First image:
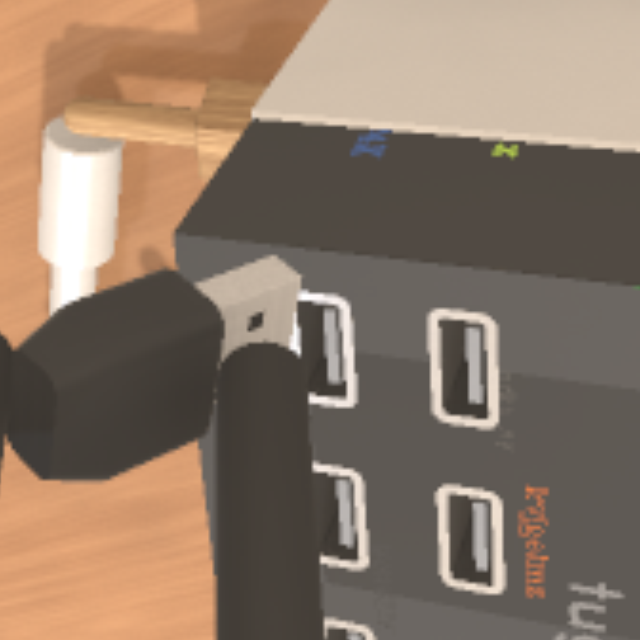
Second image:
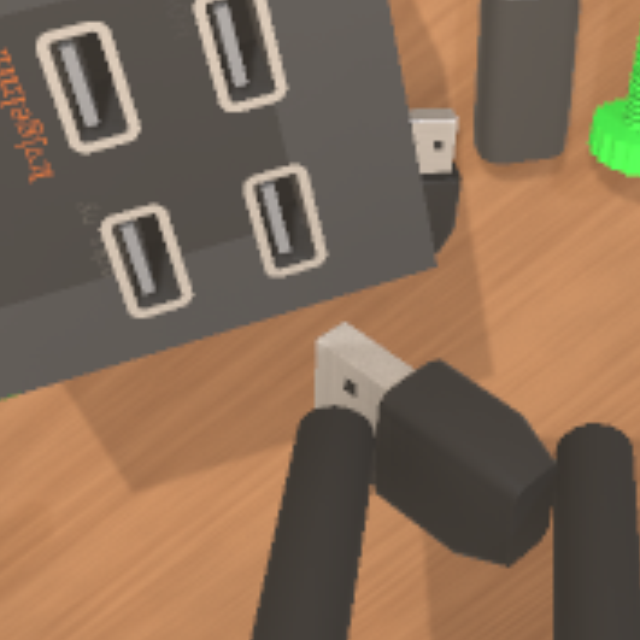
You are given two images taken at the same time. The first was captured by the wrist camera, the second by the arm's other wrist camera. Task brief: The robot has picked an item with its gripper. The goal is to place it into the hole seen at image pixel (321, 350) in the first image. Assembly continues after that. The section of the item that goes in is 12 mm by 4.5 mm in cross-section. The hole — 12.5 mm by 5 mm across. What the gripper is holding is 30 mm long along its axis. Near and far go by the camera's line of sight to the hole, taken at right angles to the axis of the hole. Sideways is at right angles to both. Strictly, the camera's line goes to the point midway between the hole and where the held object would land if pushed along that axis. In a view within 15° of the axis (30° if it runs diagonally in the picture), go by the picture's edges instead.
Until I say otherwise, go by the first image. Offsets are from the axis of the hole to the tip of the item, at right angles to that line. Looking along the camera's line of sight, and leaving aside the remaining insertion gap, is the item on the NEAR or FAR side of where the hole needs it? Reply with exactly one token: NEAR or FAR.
NEAR
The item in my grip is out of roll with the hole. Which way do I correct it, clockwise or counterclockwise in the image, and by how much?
Counterclockwise, by 11°.
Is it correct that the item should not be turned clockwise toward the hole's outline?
Yes
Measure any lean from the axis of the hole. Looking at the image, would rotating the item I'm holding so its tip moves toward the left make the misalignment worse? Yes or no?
No
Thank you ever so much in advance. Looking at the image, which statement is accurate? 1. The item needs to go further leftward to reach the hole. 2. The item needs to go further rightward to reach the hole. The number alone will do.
2
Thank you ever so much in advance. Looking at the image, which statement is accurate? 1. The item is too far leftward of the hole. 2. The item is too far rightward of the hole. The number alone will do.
1
